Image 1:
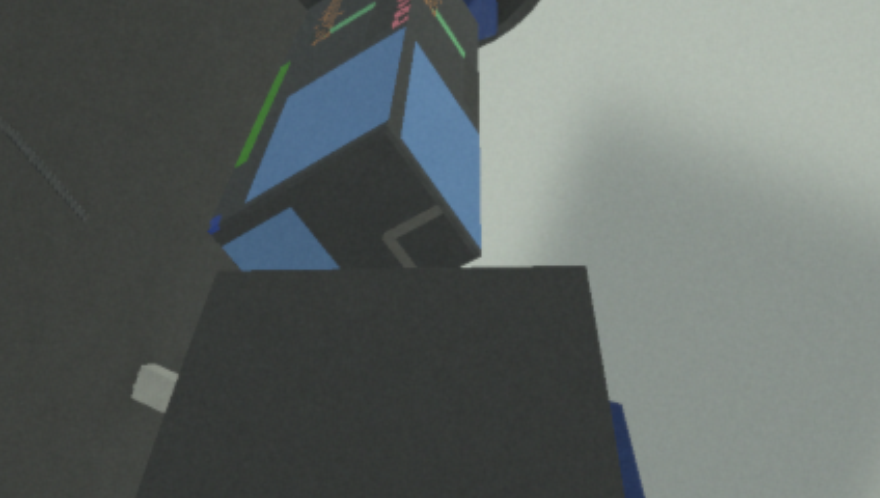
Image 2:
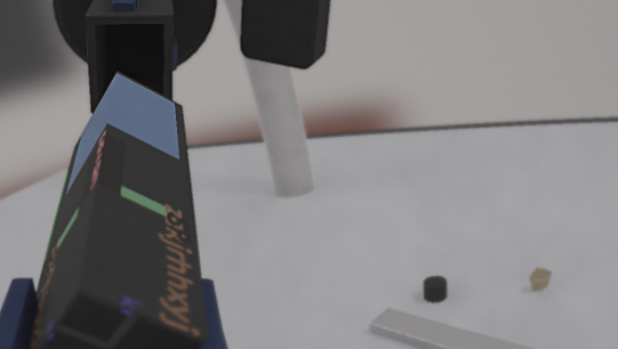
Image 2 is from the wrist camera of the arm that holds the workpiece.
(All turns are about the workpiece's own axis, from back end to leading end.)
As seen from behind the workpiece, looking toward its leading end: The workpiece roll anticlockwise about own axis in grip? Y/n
No
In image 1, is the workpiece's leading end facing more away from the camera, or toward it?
Toward
